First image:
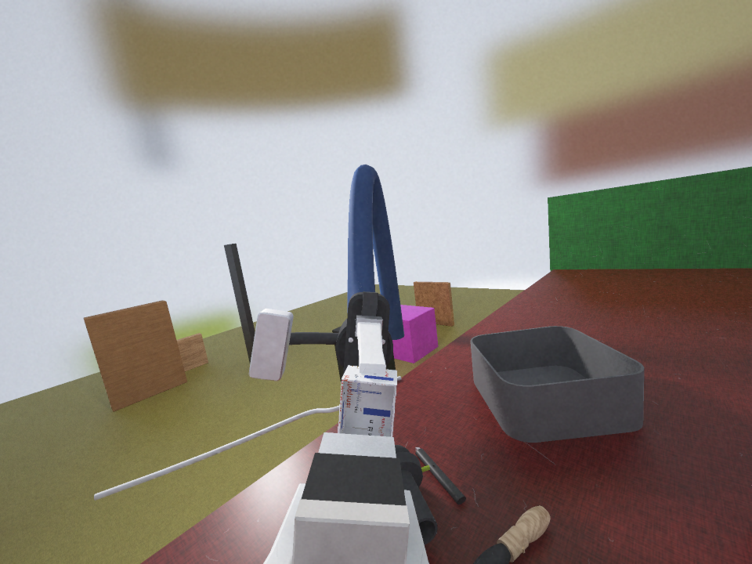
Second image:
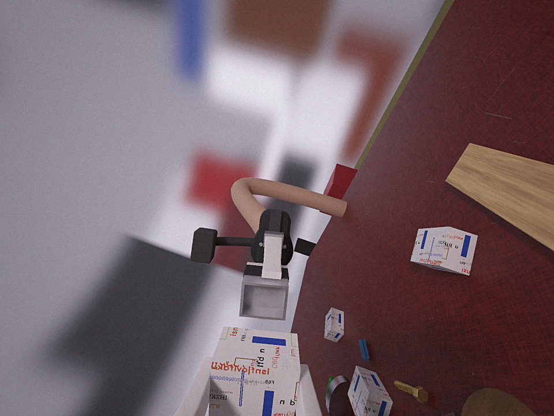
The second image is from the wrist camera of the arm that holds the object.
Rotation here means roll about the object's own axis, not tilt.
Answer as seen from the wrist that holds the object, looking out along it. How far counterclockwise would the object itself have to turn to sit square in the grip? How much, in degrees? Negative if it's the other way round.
0
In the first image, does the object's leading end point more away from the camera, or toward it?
toward
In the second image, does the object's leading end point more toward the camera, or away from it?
away
